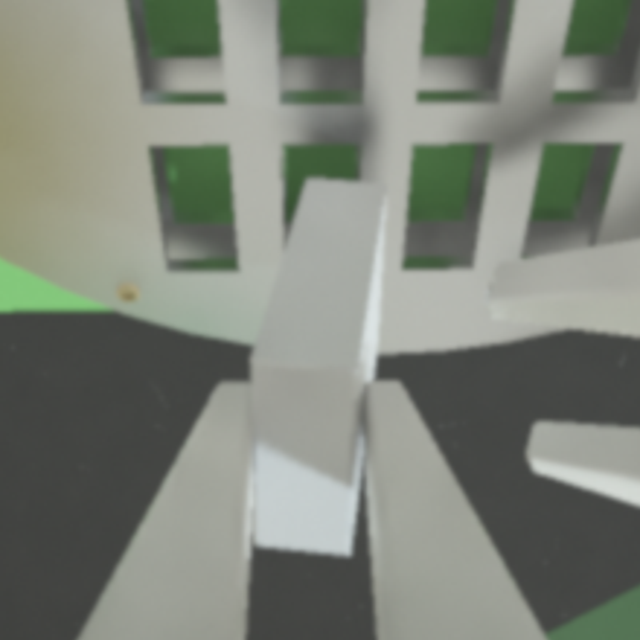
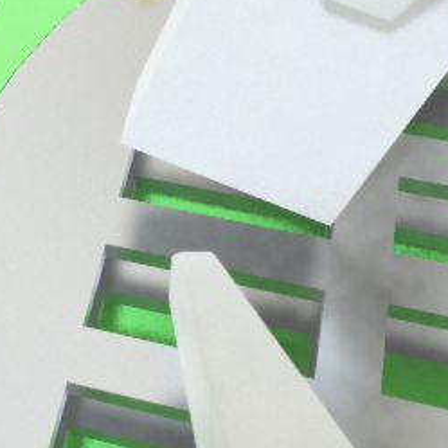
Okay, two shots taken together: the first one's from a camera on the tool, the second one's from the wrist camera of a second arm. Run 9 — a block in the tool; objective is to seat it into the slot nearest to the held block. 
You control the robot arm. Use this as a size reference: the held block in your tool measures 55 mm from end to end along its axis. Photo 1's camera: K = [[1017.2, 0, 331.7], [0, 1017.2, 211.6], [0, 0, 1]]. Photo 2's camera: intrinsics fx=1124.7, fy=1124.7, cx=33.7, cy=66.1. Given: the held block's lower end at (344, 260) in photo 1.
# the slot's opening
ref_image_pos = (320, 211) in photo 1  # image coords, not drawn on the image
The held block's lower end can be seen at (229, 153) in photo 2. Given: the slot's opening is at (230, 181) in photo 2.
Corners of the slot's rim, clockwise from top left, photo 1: (280, 144), (362, 143), (356, 270), (284, 271)
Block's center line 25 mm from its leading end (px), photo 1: (328, 339)
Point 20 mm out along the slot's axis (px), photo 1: (322, 290)
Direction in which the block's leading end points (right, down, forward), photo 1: [0.11, -0.46, 0.88]
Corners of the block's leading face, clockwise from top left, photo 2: (139, 87), (331, 162), (325, 223), (122, 144)
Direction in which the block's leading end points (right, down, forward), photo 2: [-0.26, 0.68, 0.68]
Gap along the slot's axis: 12.5 mm
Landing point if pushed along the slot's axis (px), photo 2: (223, 200)
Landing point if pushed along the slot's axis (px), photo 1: (342, 213)
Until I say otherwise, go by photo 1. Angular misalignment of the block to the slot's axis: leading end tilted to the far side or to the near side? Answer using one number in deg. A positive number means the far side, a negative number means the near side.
17
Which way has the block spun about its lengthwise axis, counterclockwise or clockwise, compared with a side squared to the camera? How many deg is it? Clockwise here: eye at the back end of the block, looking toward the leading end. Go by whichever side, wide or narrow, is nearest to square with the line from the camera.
8° counterclockwise
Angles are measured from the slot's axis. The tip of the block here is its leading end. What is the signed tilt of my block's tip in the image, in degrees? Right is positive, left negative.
7°
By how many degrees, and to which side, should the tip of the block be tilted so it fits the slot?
7° to the left
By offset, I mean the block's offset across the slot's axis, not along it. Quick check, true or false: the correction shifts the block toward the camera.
True
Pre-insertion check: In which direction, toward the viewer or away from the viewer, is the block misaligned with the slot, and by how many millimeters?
Away from the viewer, 0.7 mm
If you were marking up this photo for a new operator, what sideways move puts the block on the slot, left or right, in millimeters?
Left, 4.1 mm
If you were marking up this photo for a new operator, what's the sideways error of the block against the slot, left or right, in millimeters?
Right, 4.1 mm
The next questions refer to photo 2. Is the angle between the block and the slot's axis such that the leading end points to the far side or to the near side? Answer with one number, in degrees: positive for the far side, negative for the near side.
-7
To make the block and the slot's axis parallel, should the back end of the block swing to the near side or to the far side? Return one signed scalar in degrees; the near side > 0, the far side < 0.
7
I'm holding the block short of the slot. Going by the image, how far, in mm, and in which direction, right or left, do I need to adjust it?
0.8 mm, right
